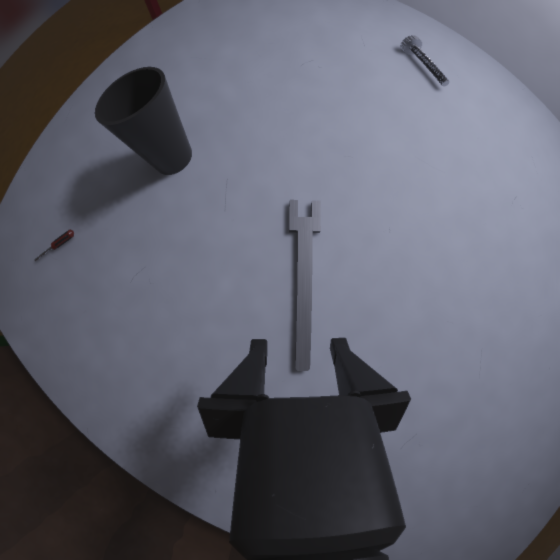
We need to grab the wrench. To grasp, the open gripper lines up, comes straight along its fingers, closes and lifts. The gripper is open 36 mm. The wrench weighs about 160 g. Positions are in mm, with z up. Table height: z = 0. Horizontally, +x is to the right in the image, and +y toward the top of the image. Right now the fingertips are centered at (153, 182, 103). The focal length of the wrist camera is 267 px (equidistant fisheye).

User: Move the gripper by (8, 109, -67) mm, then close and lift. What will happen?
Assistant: The fingers miss it, and close on air.
